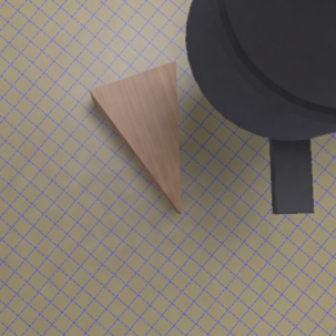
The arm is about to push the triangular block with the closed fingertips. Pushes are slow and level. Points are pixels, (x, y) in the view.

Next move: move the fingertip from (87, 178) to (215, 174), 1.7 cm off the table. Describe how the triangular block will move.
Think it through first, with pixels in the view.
In the view, it goes mostly right.
The center of mass is at (147, 124).
The push's line passes below the center of mass.
Pushing right, below the center of mass, turns it counterclockwise.
Answer: It slides, and turns counterclockwise by about 40° (seen from above).
